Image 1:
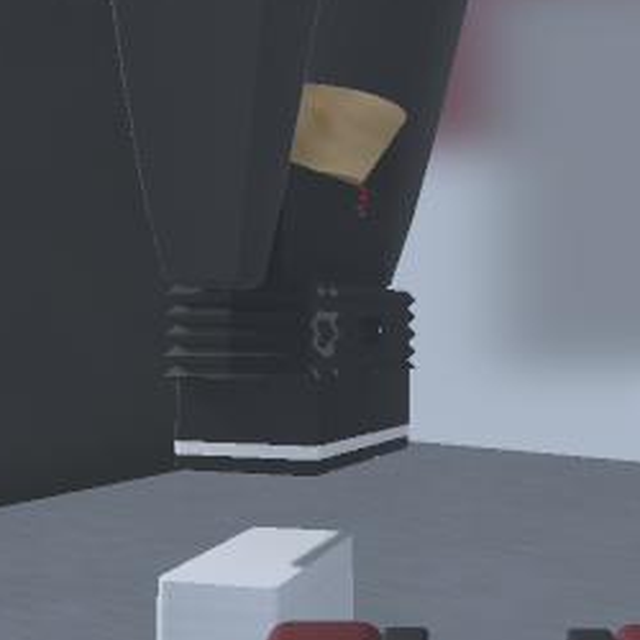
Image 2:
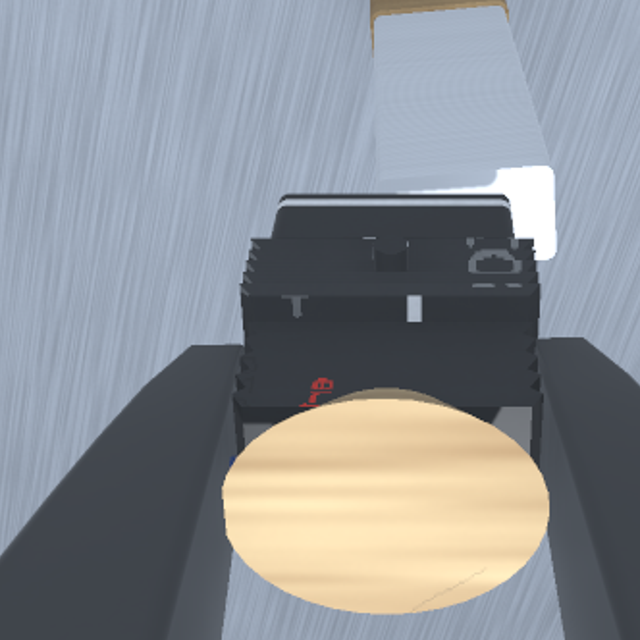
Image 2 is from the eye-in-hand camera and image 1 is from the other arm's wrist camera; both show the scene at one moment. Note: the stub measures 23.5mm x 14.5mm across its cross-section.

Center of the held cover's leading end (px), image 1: [301, 457]
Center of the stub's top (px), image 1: [263, 553]
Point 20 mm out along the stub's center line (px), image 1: [263, 384]
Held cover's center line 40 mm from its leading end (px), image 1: [306, 154]
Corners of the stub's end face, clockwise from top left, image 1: [152, 580], [253, 526], [355, 532], [275, 588]
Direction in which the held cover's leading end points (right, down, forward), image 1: [0.00, 0.99, -0.11]
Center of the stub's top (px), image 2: [467, 220]
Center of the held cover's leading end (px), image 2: [395, 260]
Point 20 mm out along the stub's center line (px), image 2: [479, 301]
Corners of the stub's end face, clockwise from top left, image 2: [375, 180], [553, 164], [556, 258], [385, 274]
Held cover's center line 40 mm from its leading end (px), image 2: [386, 470]
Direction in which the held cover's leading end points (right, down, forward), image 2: [0.00, -0.47, 0.89]
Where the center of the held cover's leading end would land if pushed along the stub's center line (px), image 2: [393, 223]
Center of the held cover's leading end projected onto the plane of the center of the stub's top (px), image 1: [301, 533]

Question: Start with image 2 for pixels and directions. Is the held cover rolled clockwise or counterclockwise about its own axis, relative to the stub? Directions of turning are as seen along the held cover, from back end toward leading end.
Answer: Clockwise

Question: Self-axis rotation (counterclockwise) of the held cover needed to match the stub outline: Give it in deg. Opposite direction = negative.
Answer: 5

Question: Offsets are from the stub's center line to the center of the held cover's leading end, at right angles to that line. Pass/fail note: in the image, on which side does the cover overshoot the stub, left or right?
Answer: Left

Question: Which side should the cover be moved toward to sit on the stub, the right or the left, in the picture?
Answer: right

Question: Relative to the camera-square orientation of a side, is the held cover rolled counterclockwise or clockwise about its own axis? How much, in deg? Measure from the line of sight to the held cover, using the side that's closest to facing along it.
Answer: Counterclockwise, 3 degrees

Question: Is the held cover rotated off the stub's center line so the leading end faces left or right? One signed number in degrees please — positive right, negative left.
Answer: 2

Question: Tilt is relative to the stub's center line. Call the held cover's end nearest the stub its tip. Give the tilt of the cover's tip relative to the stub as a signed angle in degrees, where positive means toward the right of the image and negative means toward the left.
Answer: +2°
